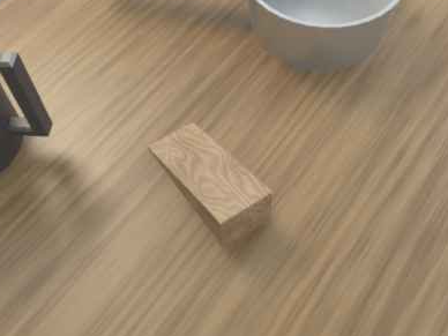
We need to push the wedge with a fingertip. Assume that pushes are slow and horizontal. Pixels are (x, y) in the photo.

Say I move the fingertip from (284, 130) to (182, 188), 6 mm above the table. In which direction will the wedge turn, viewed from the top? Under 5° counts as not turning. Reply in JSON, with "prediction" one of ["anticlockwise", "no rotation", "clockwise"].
{"prediction": "anticlockwise"}
